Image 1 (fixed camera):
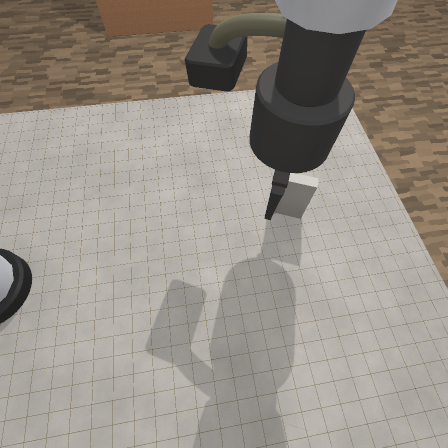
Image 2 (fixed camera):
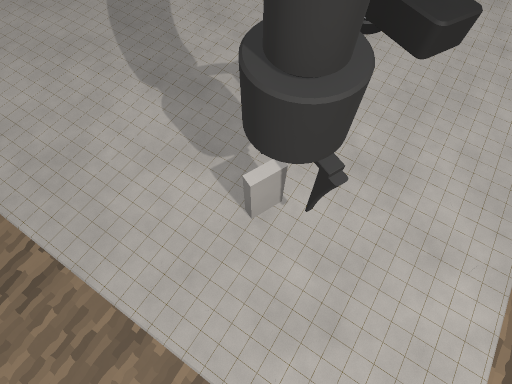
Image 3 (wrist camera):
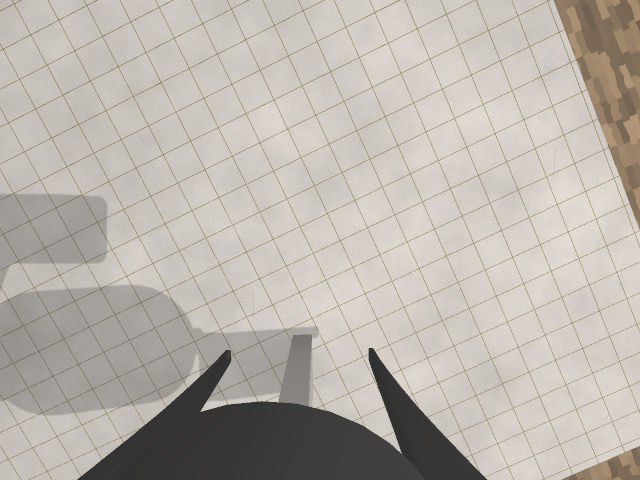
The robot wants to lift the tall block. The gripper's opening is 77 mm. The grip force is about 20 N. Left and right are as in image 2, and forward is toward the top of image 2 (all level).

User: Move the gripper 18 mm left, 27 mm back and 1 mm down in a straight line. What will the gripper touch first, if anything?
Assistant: Nothing
